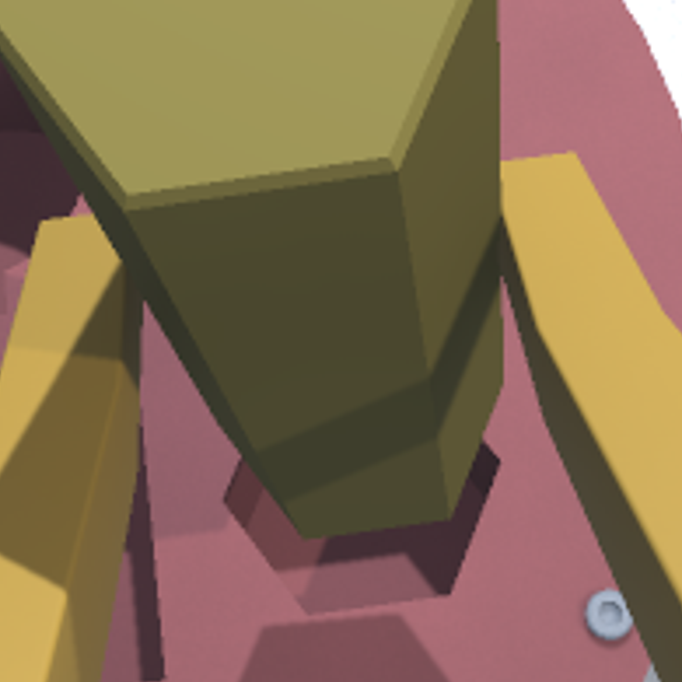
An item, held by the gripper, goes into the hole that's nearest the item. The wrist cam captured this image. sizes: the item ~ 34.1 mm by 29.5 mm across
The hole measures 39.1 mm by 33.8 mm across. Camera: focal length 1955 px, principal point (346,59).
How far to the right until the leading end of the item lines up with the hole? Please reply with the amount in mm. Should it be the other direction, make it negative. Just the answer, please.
-0.9
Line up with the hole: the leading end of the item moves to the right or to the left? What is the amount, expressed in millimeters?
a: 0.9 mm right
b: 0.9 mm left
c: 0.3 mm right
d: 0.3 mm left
b
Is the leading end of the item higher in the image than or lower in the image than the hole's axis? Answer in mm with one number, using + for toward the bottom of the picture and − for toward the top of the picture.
0.0
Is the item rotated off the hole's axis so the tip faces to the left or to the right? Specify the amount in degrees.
3° right
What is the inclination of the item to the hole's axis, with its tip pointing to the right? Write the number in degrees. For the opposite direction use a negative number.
+3
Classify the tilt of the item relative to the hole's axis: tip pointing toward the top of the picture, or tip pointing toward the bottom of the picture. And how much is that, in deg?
0°
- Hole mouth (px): (361,481)
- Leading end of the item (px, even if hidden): (361,406)
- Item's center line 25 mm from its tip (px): (344,350)
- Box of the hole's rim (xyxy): [229, 355, 495, 613]
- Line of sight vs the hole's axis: 12°
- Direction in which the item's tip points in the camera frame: [0.08, 0.40, 0.91]
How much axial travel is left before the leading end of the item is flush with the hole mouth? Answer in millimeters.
Can't tell exactly when looking along the axis: about 19 to 48 mm. A look from the side would help.
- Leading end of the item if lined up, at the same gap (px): (353,405)
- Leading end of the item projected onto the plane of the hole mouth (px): (368,481)
